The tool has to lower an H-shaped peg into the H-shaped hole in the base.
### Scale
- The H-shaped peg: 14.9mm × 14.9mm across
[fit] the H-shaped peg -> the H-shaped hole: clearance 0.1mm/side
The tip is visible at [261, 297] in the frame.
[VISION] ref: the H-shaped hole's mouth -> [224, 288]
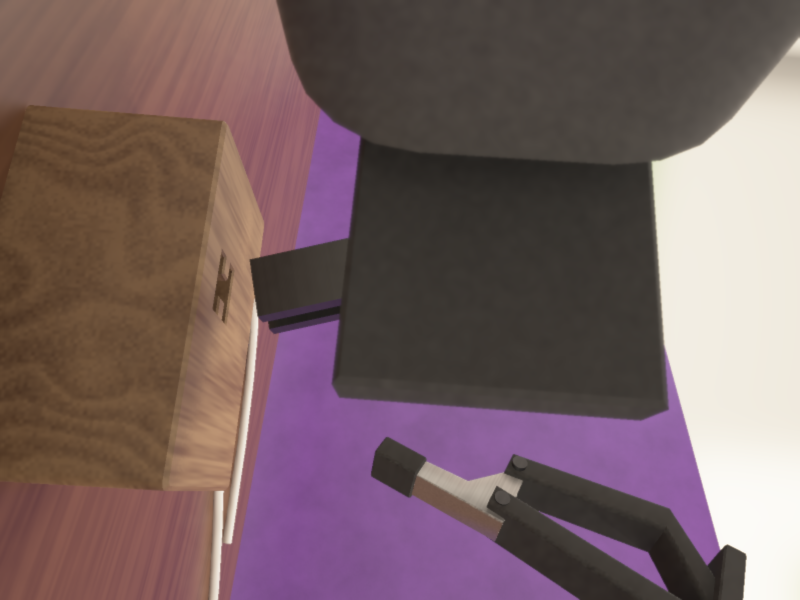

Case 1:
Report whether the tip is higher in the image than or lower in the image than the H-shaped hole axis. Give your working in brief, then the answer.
Tip at [261, 297], H-shaped hole at [224, 288]
Gap along the axis ≈ 11.6 mm
Pushed straight in, it lands at [214, 294]
Its miss has a component of 6.8 px toward the bottom of the picture
Scale that way ≈ 3.93 px/mm
Offset = 6.8 / 3.93 = 1.7 mm
So: Lower

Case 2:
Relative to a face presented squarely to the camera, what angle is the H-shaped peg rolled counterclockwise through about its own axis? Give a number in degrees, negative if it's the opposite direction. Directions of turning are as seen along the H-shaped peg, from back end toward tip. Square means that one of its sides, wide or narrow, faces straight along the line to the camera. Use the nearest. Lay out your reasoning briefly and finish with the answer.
Across its tip, its midline runs from [258, 270] to [265, 325]
Square to the camera, that would run from [255, 268] to [268, 327]
So it's rolled about 22° clockwise
So: -22

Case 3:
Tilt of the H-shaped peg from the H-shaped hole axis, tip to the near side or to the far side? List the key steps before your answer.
Tip at [261, 297]
10 mm back along its center line: [301, 289]
If it were straight, that would be at [302, 300]
The difference has a component of 0.1 px to the near side
At about 0.49 px/mm, that's 0.1 / 0.49 = 0.2 mm
Its back end leans asin(0.2 / 10) = 1° that way, so its tip points to the far side
So: Far side

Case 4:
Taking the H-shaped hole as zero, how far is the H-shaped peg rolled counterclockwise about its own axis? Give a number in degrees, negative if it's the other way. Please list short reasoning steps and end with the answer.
Across its tip, its midline runs from [258, 270] to [265, 325]
Matched to the H-shaped hole, that would run from [257, 270] to [266, 326]
So it's rolled about 2° clockwise
So: -2

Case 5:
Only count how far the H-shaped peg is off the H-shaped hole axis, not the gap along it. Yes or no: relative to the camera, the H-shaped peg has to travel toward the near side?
No

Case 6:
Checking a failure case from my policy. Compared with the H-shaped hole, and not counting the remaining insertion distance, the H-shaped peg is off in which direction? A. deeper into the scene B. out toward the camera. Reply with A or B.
B

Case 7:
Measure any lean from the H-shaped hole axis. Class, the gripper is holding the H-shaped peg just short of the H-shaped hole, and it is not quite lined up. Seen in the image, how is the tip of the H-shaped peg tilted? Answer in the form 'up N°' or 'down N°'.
down 16°
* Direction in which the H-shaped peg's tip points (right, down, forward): [-0.98, 0.21, -0.01]
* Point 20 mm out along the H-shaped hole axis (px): [300, 293]
